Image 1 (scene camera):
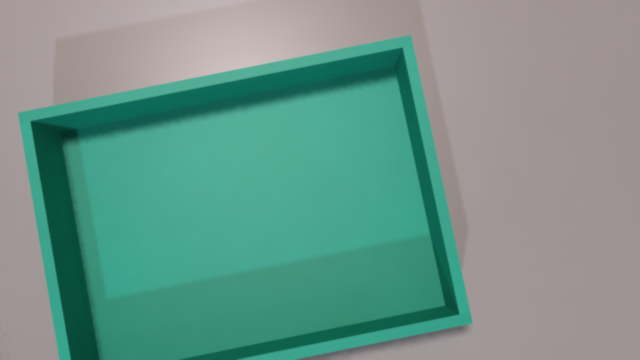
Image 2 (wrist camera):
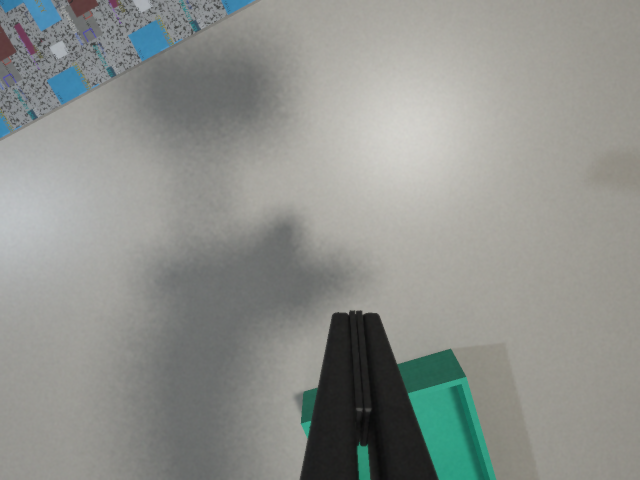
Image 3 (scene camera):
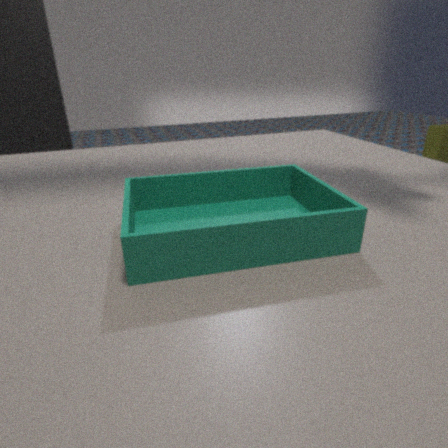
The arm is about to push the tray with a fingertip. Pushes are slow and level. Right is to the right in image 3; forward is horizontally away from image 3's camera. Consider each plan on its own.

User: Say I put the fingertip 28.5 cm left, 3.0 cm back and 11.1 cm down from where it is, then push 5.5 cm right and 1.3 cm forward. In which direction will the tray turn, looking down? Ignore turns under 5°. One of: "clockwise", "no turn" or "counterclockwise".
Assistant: clockwise

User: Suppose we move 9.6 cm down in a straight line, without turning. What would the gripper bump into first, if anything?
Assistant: Nothing

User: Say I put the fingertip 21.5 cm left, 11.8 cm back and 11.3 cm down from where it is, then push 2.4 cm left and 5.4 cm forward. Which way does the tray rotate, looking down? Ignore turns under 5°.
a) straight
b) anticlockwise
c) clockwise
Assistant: c

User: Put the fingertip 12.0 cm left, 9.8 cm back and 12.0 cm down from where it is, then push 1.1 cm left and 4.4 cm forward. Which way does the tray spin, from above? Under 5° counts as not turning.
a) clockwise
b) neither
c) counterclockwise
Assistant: c

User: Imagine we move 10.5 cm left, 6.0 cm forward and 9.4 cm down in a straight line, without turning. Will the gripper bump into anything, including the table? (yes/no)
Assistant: no

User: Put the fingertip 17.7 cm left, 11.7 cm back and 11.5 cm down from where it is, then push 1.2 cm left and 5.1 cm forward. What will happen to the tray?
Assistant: It slides, and turns clockwise by about 15° (seen from above).

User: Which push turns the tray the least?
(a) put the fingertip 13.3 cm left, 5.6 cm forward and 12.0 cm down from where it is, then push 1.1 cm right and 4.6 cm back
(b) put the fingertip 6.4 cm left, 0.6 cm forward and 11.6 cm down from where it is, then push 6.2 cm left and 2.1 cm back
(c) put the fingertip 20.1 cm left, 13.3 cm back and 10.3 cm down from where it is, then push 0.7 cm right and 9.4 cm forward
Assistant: (b)

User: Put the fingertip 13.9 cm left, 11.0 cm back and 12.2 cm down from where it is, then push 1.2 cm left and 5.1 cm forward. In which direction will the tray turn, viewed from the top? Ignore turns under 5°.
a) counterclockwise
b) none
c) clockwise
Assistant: a

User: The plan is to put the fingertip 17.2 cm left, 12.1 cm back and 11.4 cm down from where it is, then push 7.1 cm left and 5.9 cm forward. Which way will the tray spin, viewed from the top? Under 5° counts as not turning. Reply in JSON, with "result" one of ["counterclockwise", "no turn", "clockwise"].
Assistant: {"result": "clockwise"}
